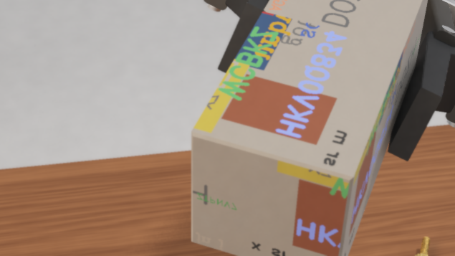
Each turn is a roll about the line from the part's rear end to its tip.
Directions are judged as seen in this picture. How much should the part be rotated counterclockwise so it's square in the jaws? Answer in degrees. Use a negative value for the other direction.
-15

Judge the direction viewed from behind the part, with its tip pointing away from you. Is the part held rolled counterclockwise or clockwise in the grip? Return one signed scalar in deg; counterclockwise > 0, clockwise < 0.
-15

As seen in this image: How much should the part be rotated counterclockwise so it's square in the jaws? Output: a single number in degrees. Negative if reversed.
-15

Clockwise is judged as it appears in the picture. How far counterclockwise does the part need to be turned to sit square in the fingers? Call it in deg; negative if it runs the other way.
-15
